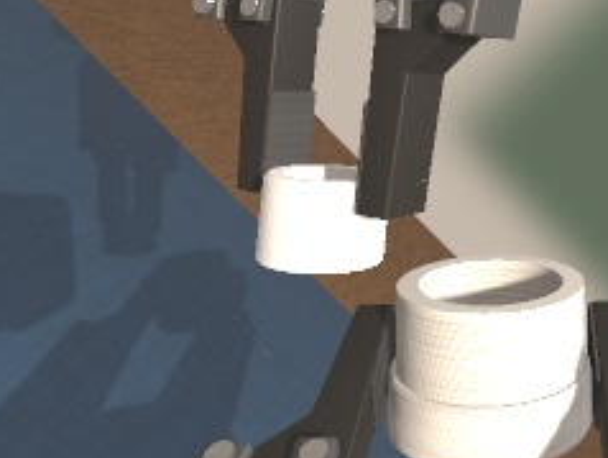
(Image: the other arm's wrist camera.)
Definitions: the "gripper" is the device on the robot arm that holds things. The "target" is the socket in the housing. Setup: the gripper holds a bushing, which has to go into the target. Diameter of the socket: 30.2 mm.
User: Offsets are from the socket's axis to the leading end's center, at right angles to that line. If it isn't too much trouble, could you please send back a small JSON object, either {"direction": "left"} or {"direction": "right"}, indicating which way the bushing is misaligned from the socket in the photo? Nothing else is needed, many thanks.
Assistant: {"direction": "left"}
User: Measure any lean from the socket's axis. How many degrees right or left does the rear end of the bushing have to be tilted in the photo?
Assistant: 5° left.
